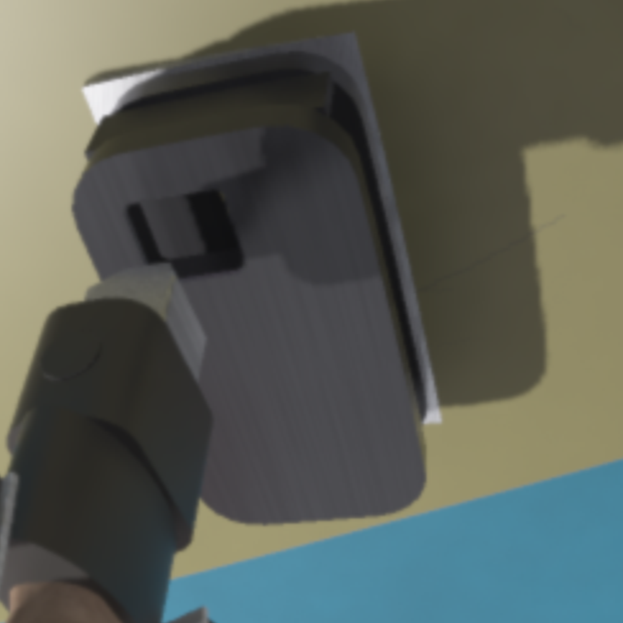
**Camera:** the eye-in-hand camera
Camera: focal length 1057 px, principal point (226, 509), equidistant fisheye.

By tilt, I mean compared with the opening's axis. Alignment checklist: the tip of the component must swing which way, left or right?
right
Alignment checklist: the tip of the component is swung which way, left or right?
left
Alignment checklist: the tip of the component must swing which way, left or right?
right
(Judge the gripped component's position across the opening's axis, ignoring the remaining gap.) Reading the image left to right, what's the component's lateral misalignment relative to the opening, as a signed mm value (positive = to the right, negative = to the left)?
-2.7 mm
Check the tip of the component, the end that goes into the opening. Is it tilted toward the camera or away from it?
Toward the camera
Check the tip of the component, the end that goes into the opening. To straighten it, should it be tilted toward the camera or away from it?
Away from it
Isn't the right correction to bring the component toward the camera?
Yes
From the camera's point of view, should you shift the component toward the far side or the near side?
The near side
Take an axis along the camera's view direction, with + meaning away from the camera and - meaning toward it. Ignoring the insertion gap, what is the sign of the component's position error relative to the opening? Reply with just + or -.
+
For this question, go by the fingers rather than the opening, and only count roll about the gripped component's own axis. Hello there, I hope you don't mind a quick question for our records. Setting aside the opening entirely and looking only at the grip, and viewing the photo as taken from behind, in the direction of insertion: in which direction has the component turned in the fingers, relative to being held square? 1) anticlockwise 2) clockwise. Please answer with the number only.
2
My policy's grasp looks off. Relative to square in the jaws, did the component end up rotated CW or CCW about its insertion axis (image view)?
CW
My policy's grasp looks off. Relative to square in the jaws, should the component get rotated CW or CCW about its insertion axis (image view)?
CCW
